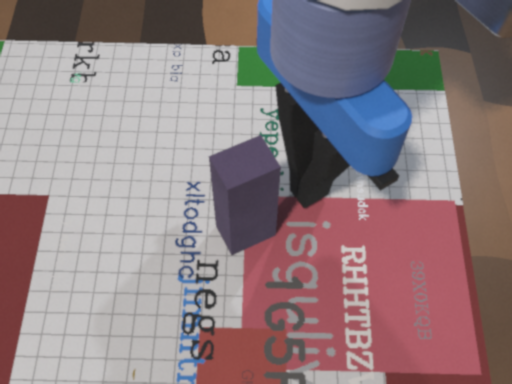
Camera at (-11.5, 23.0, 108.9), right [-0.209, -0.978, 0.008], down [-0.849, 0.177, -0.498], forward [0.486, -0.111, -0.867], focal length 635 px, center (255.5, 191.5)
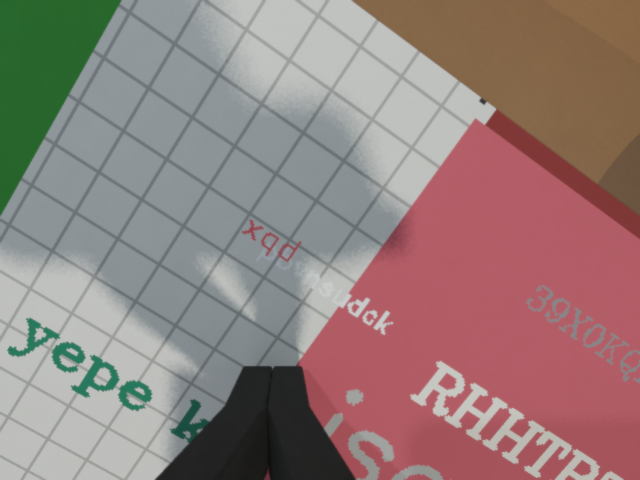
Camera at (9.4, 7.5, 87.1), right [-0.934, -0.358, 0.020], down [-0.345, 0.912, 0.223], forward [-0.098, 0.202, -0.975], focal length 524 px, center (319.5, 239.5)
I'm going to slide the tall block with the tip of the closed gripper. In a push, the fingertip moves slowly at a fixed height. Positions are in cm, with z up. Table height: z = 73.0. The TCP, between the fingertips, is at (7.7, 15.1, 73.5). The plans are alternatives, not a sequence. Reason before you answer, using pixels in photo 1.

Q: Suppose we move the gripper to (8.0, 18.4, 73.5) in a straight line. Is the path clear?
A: Path of the gripper's tip: (308, 191) to (258, 196)
Height above the table: 0.5 cm to 0.5 cm
After 2.4 cm, a finger hits the tall block at (269, 149).
Answer: No.

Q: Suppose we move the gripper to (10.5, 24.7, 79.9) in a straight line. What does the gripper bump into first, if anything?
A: Path of the gripper's tip: (308, 191) to (140, 123)
Height above the table: 0.5 cm to 6.9 cm
After 3.1 cm, a finger hits the tall block at (263, 139).
Answer: The tall block
